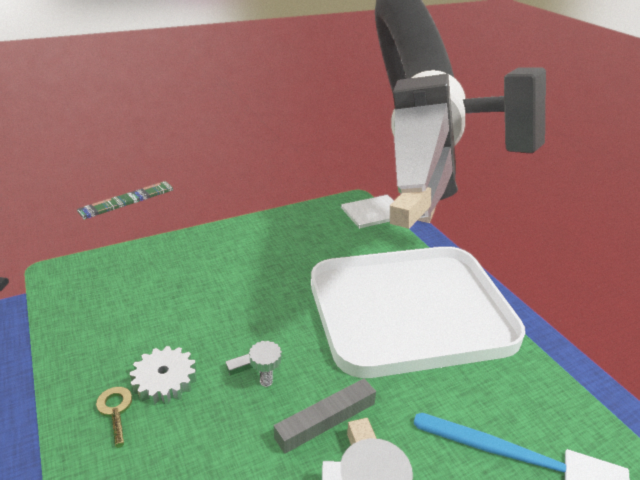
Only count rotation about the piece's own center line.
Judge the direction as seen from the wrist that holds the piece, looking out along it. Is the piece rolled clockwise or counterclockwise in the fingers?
counterclockwise
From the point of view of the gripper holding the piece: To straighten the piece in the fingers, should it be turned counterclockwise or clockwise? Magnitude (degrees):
clockwise, 7°
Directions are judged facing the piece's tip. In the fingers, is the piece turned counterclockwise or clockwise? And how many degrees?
clockwise, 7°
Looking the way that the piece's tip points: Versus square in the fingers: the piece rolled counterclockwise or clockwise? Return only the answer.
counterclockwise
